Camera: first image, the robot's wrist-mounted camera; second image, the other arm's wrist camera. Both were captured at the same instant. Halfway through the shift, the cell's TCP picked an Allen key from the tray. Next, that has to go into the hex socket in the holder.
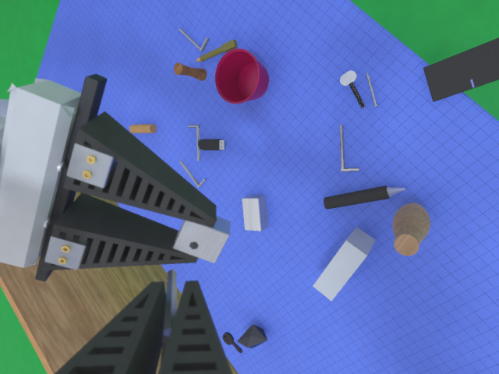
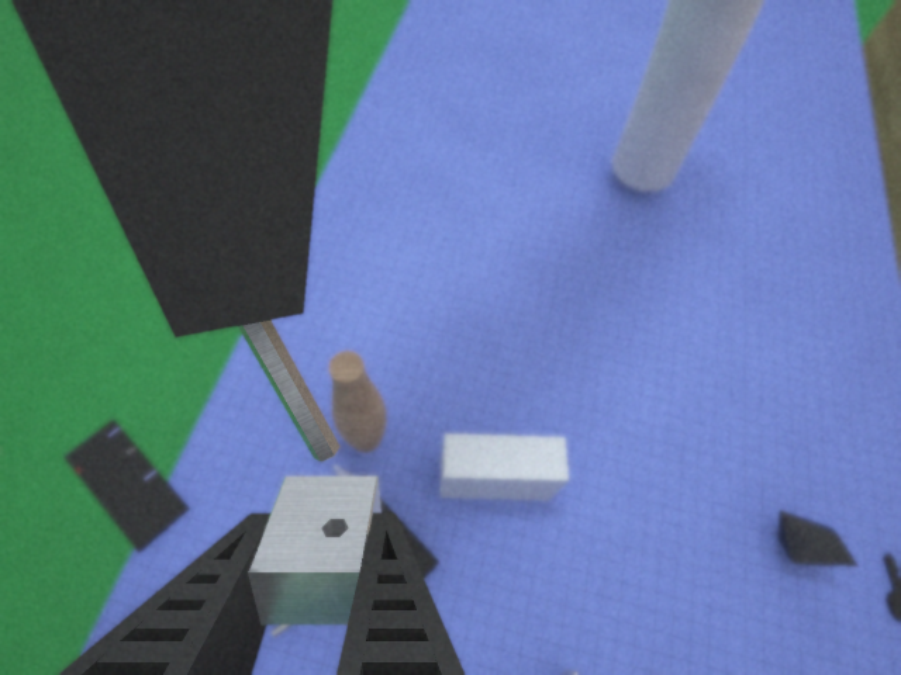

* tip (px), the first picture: (172, 273)
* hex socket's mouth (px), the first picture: (194, 245)
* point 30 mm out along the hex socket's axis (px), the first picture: (185, 281)
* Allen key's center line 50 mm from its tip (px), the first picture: (170, 330)
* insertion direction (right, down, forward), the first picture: [-0.03, -0.40, 0.92]
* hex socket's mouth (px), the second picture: (335, 527)
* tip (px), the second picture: (328, 453)
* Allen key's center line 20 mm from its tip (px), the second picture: (273, 356)
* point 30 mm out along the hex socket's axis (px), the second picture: (318, 407)
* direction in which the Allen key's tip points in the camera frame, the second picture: [0.35, 0.86, 0.38]
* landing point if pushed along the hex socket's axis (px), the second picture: (341, 555)
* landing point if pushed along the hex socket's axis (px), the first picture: (181, 244)
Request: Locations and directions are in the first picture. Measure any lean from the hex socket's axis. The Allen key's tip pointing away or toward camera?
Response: away
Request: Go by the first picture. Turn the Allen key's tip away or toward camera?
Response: toward
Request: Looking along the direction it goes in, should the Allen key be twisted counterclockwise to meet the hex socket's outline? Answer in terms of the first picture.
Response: No.
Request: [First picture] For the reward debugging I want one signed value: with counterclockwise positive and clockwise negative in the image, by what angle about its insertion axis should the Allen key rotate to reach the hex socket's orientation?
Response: -16.3°
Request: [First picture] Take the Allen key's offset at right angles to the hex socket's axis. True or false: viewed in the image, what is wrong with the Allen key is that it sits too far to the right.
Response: False
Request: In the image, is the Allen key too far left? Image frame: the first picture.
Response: Yes
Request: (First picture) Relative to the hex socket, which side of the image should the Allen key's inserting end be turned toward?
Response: Right
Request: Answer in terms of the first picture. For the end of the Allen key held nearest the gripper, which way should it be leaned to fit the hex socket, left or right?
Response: left
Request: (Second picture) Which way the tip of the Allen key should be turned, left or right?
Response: It should be turned to the left.
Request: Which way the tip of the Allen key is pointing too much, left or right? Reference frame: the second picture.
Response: It points too much to the right.
